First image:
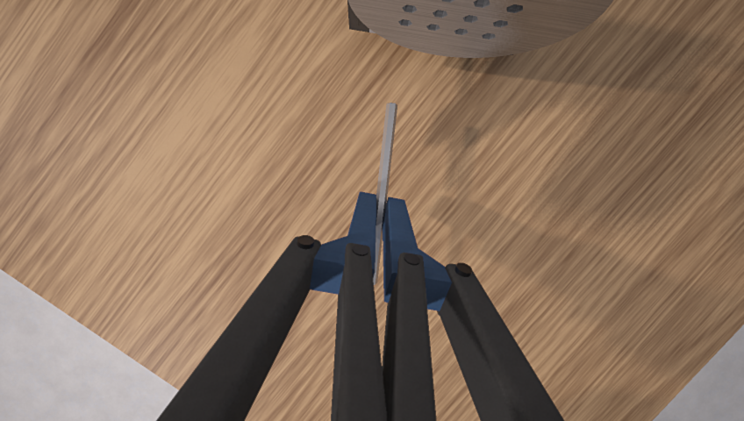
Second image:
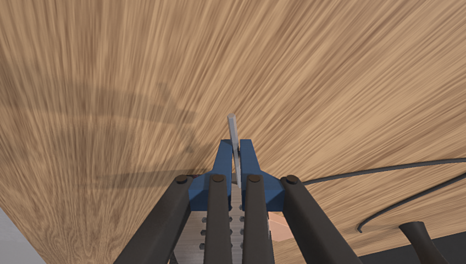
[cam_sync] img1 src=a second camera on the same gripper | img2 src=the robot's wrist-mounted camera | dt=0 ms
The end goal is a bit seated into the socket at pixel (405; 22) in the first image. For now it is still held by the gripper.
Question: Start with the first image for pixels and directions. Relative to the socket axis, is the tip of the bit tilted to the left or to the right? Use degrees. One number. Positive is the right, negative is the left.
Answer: -2
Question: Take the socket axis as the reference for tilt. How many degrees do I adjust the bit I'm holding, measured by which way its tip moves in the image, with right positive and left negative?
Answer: 2°
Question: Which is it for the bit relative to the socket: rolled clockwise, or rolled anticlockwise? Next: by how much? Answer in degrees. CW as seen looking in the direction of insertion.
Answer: Hard to tell from this view: somewhere between 33° clockwise and 6° anticlockwise. I'd look again from closer, or from another side.
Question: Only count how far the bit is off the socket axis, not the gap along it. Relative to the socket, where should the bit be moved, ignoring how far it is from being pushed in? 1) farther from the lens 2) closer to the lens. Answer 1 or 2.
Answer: 2
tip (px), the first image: (392, 103)
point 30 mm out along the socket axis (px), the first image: (393, 108)
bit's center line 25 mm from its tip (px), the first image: (384, 169)
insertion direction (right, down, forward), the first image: [0.14, -0.98, -0.11]
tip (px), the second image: (240, 185)
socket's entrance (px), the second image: (241, 207)
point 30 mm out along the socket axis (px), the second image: (240, 190)
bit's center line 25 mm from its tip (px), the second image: (238, 167)
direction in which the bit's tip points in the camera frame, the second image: [0.10, 0.69, 0.72]
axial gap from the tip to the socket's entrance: 27.2 mm
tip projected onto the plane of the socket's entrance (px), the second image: (241, 201)
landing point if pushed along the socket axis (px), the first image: (402, 29)
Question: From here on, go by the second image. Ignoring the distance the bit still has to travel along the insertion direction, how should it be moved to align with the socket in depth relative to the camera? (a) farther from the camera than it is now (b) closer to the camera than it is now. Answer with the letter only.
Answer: b
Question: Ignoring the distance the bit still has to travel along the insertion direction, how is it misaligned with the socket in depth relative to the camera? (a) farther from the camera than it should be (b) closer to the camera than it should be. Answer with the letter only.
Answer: a
